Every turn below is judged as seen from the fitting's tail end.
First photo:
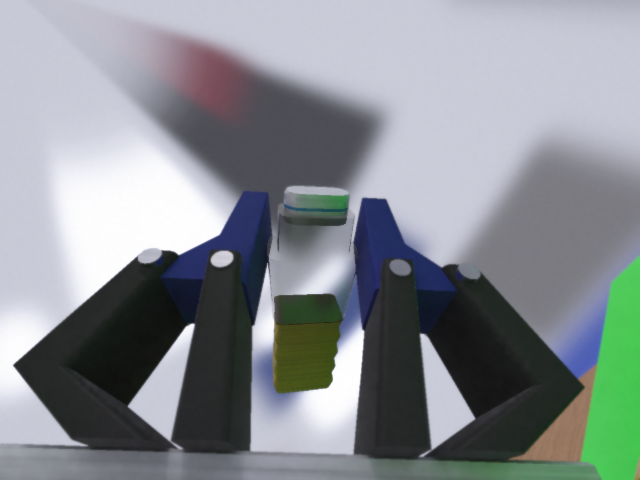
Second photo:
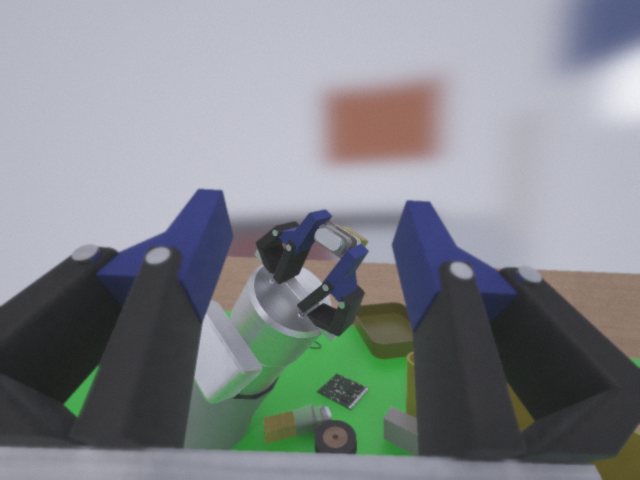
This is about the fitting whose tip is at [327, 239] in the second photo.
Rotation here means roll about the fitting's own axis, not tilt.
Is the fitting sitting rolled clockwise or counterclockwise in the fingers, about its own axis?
Clockwise
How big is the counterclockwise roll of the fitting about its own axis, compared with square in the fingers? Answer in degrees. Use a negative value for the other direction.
-10
